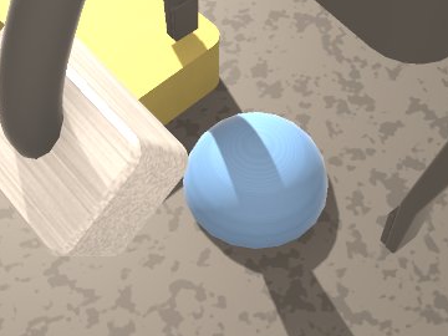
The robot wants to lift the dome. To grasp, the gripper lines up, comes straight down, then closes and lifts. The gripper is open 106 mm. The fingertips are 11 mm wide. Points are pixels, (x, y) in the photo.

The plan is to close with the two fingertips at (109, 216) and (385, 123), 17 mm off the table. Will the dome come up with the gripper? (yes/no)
no
